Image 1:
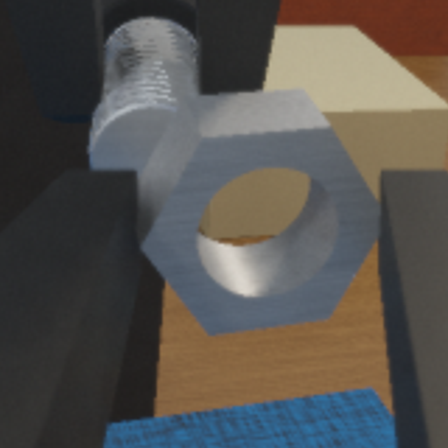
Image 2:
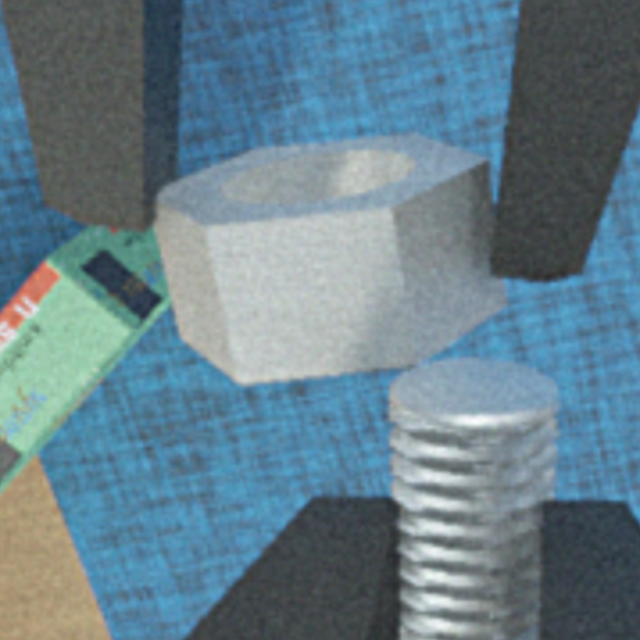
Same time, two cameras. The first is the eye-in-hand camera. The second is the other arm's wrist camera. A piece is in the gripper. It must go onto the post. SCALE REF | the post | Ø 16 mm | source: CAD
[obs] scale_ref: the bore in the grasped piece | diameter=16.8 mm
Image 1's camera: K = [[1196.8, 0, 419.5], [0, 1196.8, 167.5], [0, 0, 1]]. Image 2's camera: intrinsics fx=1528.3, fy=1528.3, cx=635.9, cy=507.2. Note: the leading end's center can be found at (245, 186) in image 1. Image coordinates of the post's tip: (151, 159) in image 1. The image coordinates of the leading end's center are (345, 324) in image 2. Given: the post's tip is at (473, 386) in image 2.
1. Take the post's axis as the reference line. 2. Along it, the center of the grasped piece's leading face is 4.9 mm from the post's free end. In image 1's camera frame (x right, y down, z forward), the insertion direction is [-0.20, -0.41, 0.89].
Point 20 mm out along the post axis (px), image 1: (150, 230)
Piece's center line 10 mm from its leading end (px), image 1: (262, 220)
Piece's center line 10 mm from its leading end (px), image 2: (325, 216)
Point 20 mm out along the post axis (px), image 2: (473, 168)
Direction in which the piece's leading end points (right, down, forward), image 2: [0.09, 0.89, 0.45]
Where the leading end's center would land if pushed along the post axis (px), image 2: (347, 375)
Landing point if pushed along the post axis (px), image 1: (243, 170)

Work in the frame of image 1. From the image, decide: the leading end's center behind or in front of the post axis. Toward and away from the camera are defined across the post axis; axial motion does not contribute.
Behind

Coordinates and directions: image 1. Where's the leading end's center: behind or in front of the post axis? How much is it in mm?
Behind, 2 mm

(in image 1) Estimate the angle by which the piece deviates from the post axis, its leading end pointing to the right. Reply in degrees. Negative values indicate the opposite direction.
-7.8

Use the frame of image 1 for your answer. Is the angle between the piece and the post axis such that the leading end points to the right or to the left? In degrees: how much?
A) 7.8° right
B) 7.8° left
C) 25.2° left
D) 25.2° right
B

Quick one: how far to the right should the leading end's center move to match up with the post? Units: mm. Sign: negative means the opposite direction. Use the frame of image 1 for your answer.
-12

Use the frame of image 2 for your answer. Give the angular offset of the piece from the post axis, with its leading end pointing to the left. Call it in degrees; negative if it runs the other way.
-7.8

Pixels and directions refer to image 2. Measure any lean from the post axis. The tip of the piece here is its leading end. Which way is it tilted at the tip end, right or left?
right
